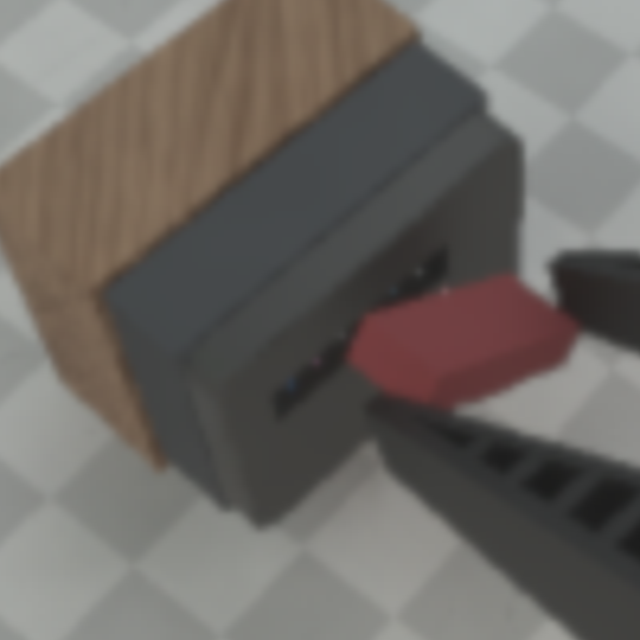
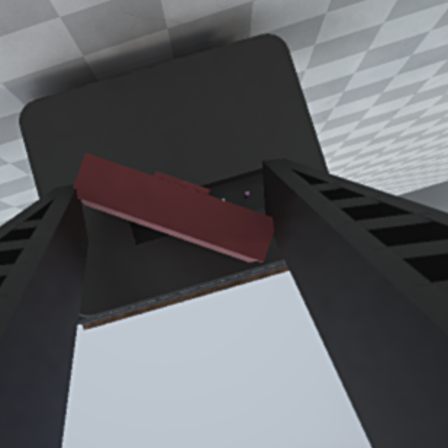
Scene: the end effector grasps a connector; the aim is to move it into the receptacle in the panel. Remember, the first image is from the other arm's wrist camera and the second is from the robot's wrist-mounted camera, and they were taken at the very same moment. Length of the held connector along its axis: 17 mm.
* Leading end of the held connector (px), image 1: (432,312)
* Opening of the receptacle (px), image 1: (363,331)
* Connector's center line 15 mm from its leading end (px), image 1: (498,365)
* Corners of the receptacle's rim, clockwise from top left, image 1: (271,396), (447,242), (449,272), (277,423)
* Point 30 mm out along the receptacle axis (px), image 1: (496,443)
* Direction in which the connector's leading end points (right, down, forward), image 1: [-0.73, -0.56, 0.39]
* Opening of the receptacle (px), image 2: (211,202)
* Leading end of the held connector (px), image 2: (173,215)
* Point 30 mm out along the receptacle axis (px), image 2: (220,175)
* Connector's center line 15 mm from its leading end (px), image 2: (173,208)
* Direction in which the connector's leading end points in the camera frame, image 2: [0.01, 0.06, 1.00]
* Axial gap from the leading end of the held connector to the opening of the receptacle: 6.3 mm
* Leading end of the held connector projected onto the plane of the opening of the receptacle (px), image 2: (173,219)
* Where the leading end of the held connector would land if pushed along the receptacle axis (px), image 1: (405,290)

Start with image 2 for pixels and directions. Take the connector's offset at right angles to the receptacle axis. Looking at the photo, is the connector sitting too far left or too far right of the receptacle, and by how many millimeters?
Too far left, 9.0 mm

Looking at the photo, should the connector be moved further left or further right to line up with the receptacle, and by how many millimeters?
Further right, 9.0 mm

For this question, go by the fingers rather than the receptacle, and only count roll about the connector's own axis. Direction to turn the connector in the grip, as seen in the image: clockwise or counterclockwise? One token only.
counterclockwise

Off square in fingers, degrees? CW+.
+26.4°

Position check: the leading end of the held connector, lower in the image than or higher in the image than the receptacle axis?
Lower

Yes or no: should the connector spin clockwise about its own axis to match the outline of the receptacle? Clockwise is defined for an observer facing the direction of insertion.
No

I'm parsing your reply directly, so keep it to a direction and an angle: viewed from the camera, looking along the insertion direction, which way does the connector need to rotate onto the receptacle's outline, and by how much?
counterclockwise 35.5°

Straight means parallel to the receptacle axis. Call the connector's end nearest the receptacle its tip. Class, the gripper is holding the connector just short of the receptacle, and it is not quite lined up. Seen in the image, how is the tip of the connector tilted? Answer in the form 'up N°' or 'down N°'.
up 2.7°

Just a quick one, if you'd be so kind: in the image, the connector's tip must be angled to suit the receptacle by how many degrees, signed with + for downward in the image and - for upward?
+2.7°
